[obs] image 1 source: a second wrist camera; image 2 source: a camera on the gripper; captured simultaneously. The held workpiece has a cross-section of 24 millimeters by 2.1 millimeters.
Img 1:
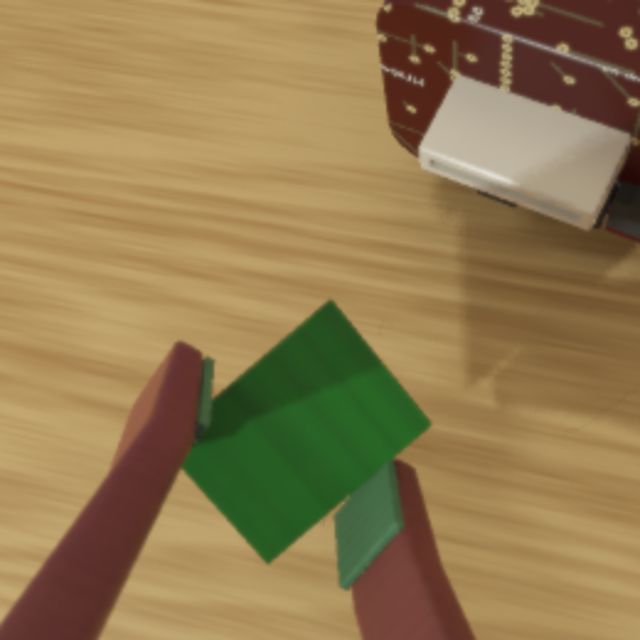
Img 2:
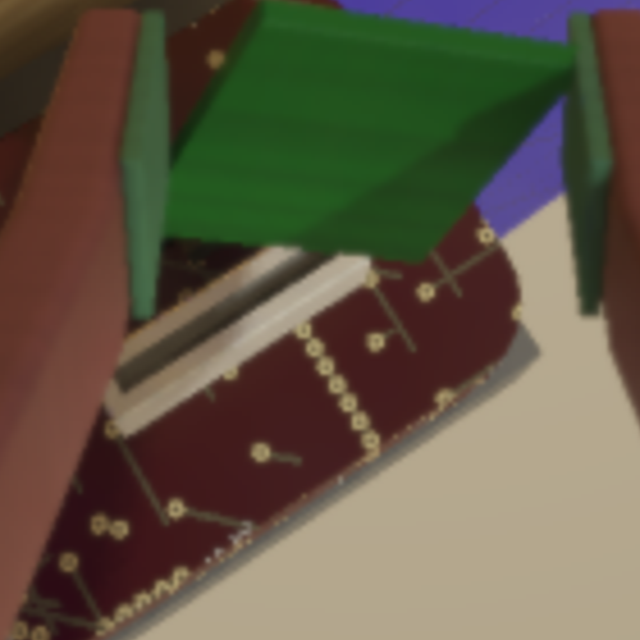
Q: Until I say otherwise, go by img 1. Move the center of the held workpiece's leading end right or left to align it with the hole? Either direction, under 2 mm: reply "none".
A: Right
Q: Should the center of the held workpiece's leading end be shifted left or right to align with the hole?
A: Right
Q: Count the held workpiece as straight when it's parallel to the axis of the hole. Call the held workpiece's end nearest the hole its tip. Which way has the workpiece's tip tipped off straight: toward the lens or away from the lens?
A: Toward the lens, by 9°.
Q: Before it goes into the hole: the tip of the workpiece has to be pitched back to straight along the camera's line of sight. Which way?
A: Away from the lens
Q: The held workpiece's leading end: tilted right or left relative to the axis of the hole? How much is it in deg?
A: Right, 23 deg
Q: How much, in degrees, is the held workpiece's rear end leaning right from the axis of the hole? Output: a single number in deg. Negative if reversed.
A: -23
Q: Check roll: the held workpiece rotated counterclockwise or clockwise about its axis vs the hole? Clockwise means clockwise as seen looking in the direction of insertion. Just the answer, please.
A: Clockwise
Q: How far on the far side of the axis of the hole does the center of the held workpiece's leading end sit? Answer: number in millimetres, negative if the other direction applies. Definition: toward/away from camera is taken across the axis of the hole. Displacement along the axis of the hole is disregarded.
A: -0.4
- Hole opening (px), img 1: [503, 190]
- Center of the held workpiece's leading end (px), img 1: [382, 362]
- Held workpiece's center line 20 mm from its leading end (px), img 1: [277, 451]
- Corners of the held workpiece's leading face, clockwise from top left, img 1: [329, 298], [333, 299], [433, 424], [429, 421]
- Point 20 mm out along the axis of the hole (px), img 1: [446, 303]
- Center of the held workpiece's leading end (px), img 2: [279, 236]
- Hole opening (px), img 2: [229, 310]
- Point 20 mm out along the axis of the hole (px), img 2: [227, 276]
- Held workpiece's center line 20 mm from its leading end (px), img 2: [366, 116]
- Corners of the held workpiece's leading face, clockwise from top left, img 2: [133, 207], [418, 240], [420, 264], [133, 232]
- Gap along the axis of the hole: 32.5 mm
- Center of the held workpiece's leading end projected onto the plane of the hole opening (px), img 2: [275, 298]
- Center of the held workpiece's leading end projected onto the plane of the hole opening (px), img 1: [477, 176]
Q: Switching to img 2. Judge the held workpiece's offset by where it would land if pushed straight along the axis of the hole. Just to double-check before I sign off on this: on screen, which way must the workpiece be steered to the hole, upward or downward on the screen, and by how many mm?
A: Downward, 1.2 mm
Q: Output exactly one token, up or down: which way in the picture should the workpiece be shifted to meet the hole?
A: down
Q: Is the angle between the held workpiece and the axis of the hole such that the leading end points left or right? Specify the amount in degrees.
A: Left, 18 deg
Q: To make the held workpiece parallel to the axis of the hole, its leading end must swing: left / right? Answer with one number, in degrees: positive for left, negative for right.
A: -18
